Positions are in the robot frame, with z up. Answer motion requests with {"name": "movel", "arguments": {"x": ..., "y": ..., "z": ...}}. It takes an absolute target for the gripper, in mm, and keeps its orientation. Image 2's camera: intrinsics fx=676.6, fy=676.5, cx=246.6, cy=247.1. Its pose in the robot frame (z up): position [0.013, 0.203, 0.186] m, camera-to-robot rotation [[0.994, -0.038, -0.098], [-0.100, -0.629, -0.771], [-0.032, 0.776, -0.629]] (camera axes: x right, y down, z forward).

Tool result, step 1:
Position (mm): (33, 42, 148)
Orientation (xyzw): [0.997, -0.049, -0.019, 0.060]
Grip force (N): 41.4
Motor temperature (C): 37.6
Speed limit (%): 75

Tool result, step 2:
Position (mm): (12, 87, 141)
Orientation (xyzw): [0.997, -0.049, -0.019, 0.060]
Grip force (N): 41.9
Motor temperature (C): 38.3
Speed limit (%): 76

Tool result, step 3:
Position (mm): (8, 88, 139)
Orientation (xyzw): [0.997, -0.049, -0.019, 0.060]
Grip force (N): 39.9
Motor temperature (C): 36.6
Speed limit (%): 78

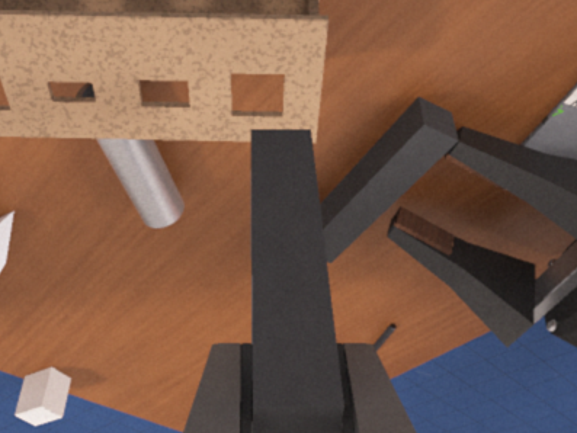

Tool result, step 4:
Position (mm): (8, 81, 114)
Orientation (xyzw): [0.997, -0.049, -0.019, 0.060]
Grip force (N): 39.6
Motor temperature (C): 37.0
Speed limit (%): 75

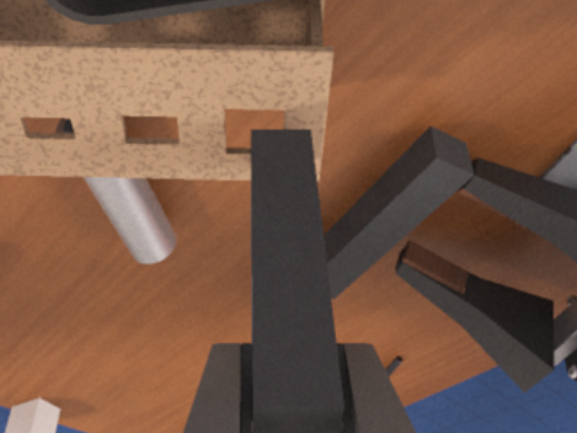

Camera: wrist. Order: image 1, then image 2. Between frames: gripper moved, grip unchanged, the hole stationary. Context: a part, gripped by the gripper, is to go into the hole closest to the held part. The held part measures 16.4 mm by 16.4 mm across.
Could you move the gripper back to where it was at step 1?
{"name": "movel", "arguments": {"x": 33, "y": 42, "z": 148}}
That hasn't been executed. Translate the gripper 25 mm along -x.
{"name": "movel", "arguments": {"x": -17, "y": 81, "z": 114}}
